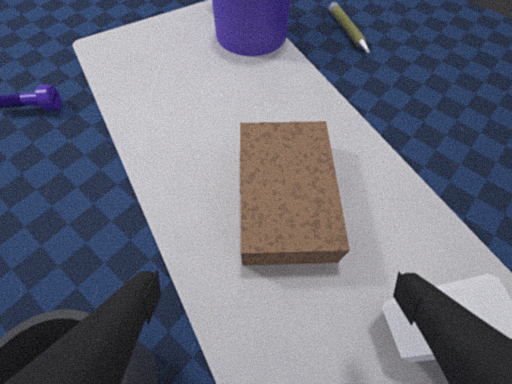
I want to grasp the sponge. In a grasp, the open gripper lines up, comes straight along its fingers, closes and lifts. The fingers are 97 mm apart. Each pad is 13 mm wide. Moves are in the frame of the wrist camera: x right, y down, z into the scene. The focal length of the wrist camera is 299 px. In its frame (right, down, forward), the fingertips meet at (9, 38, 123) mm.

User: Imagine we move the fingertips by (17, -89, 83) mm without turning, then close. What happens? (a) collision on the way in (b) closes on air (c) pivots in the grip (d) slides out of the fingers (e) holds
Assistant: b
